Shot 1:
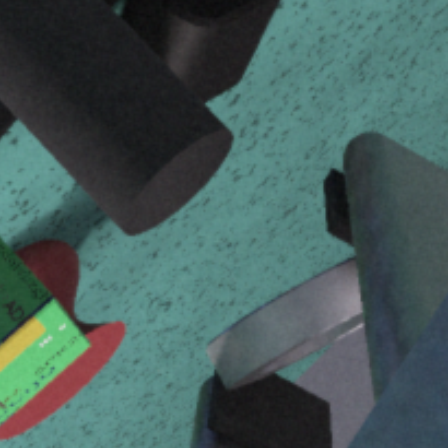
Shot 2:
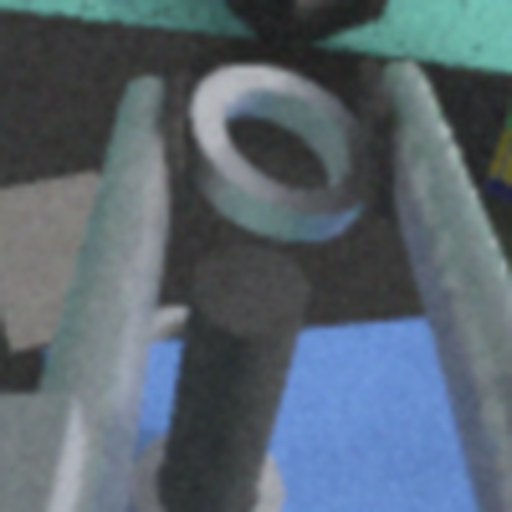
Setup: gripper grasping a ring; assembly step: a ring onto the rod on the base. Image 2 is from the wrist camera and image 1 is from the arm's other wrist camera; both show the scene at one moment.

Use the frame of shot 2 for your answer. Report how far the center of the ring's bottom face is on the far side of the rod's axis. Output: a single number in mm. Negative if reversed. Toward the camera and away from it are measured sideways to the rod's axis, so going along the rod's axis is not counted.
6
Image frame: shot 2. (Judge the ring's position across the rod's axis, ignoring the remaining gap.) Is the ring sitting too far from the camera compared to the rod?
Yes
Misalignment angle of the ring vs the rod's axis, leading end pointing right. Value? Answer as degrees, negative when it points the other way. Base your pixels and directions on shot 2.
-15
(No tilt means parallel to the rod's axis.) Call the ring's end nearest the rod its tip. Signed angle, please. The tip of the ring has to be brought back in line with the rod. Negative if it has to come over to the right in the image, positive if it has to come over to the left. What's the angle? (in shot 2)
-15°
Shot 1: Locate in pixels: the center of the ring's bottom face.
(305, 294)
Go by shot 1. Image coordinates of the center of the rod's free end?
(178, 183)
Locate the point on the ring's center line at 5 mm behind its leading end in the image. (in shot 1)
(328, 335)
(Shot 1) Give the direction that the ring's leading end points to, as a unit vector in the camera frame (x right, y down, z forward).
[-0.47, -0.87, 0.13]
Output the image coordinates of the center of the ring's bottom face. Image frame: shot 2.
(269, 165)
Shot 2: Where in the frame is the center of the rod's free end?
(250, 288)
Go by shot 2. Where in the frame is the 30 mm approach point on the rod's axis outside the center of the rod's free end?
(285, 120)
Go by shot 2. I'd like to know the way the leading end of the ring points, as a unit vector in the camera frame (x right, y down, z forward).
[-0.37, 0.68, 0.63]
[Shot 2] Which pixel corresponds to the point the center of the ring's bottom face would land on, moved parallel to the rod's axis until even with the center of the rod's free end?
(251, 254)
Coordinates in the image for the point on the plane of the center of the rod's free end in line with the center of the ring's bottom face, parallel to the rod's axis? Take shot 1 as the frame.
(200, 183)
